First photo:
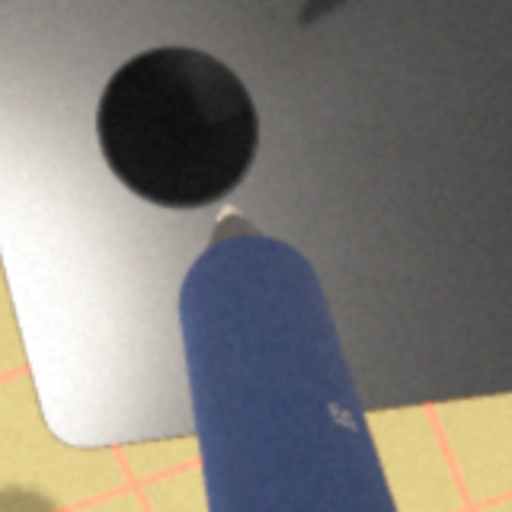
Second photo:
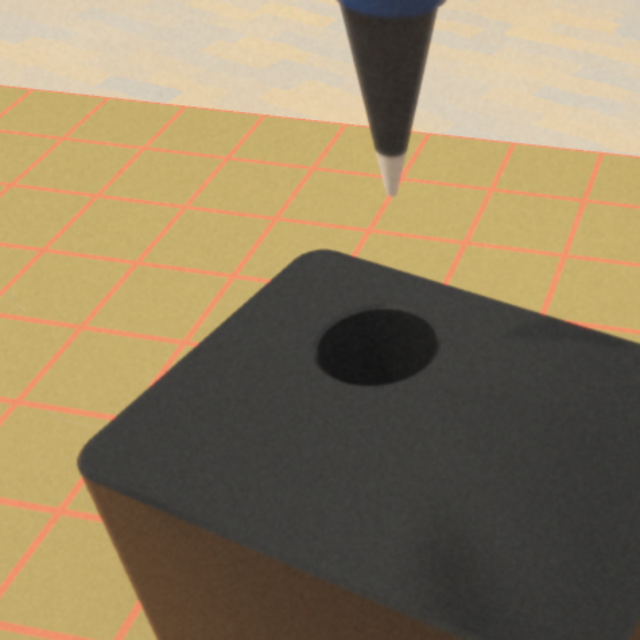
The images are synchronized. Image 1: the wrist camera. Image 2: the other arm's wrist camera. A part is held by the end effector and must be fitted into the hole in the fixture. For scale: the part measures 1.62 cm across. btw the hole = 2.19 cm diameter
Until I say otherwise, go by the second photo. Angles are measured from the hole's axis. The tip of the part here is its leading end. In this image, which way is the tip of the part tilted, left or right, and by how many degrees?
Left, 5.2 degrees

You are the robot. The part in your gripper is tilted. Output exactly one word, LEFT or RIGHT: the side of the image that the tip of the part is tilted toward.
LEFT

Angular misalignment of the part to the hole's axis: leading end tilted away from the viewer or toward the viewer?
away

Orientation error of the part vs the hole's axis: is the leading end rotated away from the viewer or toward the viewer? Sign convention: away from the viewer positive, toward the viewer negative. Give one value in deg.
+4.7

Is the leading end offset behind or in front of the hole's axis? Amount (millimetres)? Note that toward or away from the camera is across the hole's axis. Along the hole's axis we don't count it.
6.4 mm in front

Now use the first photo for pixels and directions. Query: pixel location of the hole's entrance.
(178, 130)

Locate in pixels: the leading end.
(228, 211)

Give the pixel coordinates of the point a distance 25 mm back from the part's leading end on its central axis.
(245, 280)

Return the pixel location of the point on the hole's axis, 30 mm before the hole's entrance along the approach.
(162, 197)

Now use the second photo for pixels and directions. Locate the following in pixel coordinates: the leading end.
(391, 193)

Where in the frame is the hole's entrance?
(377, 343)

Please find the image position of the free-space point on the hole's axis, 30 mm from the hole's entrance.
(355, 200)

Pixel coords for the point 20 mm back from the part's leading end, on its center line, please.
(390, 76)

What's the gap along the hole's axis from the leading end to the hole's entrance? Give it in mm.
34.5 mm

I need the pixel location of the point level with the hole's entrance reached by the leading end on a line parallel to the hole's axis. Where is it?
(413, 361)

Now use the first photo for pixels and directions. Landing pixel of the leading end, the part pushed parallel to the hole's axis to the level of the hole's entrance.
(238, 132)

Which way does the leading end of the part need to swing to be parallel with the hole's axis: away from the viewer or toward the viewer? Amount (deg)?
2.0° toward

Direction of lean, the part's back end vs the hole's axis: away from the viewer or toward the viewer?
toward
